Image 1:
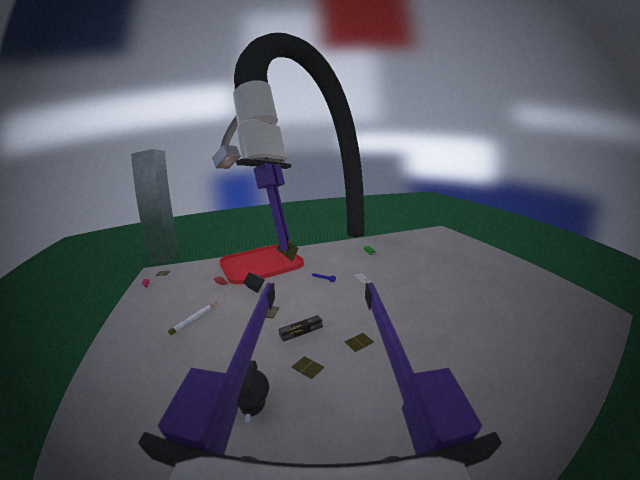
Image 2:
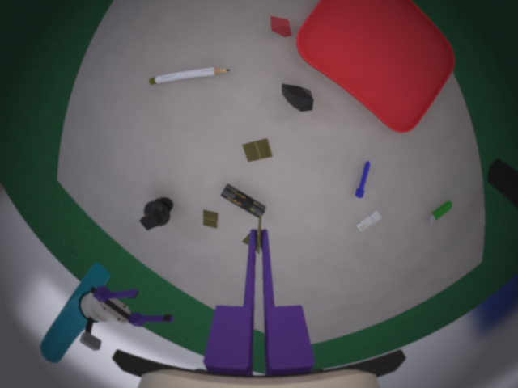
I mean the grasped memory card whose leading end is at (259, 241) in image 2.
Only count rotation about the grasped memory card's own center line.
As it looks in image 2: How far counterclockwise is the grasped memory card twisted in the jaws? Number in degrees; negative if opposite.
-4
